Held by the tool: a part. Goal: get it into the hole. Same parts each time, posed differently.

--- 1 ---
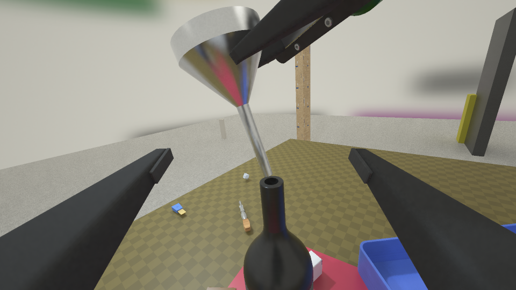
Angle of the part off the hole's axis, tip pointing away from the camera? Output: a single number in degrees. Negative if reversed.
-5

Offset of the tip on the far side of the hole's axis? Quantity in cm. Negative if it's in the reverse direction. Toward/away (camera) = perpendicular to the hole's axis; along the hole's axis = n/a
0.4

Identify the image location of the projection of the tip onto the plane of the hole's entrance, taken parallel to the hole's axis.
(268, 178)

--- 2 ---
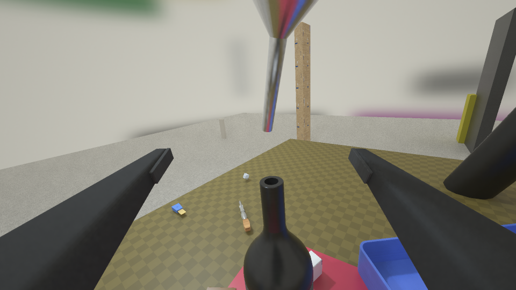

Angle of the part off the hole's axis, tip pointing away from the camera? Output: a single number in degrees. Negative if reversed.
19

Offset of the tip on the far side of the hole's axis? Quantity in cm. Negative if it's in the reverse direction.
0.2

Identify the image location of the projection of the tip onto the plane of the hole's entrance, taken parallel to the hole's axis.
(270, 180)

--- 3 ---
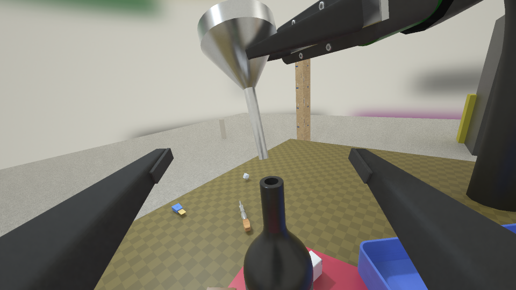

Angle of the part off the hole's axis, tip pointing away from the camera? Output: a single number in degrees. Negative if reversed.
-18

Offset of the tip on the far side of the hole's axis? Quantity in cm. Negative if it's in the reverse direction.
0.9

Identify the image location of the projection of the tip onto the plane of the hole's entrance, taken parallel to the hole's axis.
(265, 175)
